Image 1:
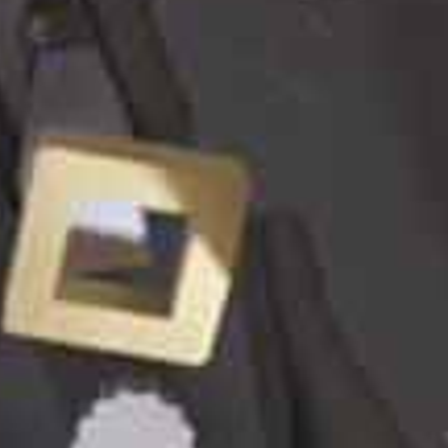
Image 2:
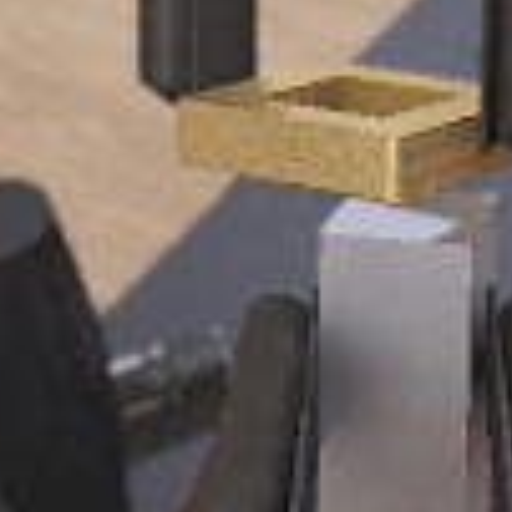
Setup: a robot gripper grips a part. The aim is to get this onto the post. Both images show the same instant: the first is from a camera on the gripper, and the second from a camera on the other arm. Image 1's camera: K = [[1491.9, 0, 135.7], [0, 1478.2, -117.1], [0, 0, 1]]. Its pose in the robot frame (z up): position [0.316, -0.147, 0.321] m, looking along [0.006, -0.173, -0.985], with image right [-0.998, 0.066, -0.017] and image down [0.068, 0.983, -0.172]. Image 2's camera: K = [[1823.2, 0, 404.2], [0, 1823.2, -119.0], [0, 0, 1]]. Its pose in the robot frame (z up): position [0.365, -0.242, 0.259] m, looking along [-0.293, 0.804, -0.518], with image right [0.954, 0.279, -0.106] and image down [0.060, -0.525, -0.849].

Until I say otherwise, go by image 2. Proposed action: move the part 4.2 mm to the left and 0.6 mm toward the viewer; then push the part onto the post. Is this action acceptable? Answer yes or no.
No. That move goes the wrong way. Swing the part's tail end 4 deg toward the viewer, pivoting on its leading end. Twist it 21 deg anticlockwise, as seen from its tail end. Shift the part 4.2 mm to the right and 0.6 mm toward the viewer. Then slide it straight on.
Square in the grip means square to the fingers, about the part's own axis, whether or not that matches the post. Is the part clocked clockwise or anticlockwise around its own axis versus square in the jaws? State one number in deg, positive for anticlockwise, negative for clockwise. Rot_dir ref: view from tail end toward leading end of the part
-12
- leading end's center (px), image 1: (124, 231)
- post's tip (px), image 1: (84, 221)
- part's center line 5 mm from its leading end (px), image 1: (124, 258)
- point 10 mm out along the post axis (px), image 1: (81, 267)
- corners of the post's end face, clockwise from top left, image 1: (18, 178), (131, 162), (148, 263), (38, 280)
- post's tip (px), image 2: (411, 213)
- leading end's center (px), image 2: (358, 158)
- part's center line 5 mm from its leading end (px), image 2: (360, 97)
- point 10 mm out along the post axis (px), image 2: (413, 92)
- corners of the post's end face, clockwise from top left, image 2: (357, 184), (496, 196), (471, 245), (320, 232)
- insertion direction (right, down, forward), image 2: [-0.01, 0.99, 0.16]
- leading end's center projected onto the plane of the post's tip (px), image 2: (358, 210)
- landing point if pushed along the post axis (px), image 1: (123, 212)
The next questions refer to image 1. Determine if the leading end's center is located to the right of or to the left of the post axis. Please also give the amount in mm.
right, 4.1 mm
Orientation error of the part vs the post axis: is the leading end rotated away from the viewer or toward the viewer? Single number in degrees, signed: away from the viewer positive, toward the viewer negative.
-4
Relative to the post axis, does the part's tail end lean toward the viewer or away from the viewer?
away
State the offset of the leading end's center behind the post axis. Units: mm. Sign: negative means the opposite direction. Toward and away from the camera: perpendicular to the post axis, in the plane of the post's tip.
-1.1
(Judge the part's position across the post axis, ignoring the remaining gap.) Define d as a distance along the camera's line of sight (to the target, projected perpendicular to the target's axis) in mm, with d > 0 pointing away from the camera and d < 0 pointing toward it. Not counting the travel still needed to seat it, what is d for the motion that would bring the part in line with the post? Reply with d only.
1.1
